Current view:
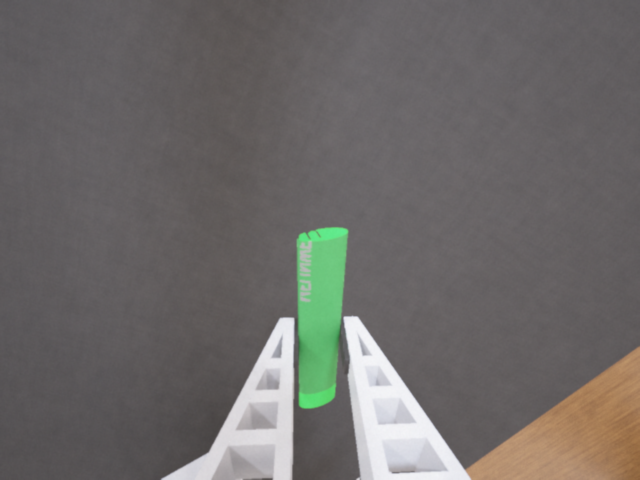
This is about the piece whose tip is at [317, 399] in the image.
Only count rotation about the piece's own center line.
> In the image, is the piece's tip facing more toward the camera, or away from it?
Away
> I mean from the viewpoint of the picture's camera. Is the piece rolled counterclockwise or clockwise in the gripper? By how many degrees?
16 deg counterclockwise
